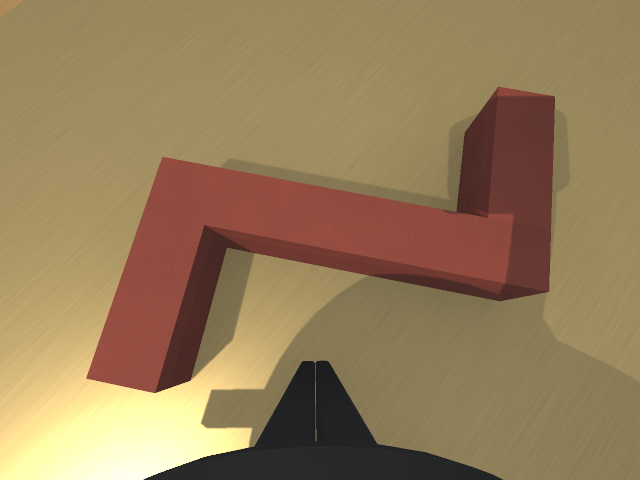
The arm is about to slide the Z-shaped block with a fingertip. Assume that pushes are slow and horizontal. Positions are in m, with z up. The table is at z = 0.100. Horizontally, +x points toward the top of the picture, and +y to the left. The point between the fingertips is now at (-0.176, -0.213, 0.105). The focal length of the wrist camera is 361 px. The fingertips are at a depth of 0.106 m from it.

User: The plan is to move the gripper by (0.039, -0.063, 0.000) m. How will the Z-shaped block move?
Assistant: It slides, and turns counterclockwise by about 15° (seen from above).
